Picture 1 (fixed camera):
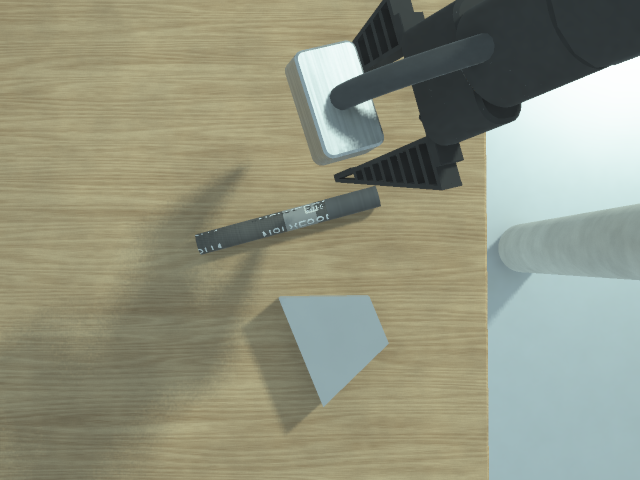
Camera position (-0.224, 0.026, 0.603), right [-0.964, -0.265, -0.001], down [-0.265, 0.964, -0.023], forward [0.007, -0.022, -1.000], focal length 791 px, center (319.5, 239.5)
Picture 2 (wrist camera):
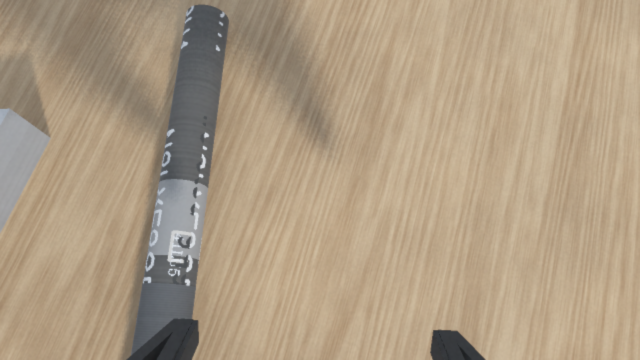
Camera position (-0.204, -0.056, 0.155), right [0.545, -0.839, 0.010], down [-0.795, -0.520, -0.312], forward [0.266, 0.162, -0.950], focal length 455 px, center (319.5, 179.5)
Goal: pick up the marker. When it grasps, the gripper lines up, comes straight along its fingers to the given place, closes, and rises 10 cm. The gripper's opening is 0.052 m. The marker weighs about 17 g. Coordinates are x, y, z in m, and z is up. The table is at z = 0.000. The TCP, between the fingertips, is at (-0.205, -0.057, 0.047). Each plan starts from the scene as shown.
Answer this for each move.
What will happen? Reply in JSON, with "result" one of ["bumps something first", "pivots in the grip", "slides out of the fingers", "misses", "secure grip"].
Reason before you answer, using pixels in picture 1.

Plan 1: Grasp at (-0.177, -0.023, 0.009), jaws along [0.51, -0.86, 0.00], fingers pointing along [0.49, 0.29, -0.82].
Open fingertips: (269, 146) and (287, 213)
Their height above the table: 0.009 m
Way in: a finger hits the marker at (299, 216).
Answer: {"result": "bumps something first"}

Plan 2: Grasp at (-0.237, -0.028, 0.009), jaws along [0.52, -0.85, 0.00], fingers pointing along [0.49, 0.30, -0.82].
Open fingertips: (347, 161) and (366, 227)
Their height above the table: 0.009 m
Way in: clear.
The fingers overlap it by 0.011 m from their tips.
Width at the pads: 0.015 m
Once gripped, the pads press on it head-on.
Weight: about 17 g
Center of mass: (288, 220)
The pads can hold that.
Answer: {"result": "secure grip"}

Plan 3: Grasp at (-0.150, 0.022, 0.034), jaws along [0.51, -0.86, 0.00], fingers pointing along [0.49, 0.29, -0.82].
Open fingertips: (214, 191) and (233, 261)
Their height above the table: 0.034 m
Way in: clear.
Between the pads: nothing. They close 0.020 m short of it.
Answer: {"result": "misses"}

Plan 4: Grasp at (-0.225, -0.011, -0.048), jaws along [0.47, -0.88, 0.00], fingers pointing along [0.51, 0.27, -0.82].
Open fingertips: (326, 185) and (340, 246)
Their height above the table: -0.048 m
Way in: a finger hits the table at (390, 236).
Answer: {"result": "bumps something first"}

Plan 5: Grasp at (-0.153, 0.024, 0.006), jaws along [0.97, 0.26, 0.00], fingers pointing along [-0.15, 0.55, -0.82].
Open fingertips: (196, 230) and (265, 231)
Their height above the table: 0.006 m
Way in: a finger hits the marker at (271, 218).
Answer: {"result": "bumps something first"}

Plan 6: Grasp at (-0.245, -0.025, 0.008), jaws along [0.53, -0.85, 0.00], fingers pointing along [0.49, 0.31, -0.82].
Open fingertips: (355, 168) and (375, 234)
Their height above the table: 0.008 m
Way in: clear.
The fingers overlap it by 0.012 m from their tips.
Width at the pads: 0.015 m
Once gripped, the pads press on it head-on.
Weight: about 17 g
Center of mass: (288, 220)
The pads can hold that.
Answer: {"result": "secure grip"}
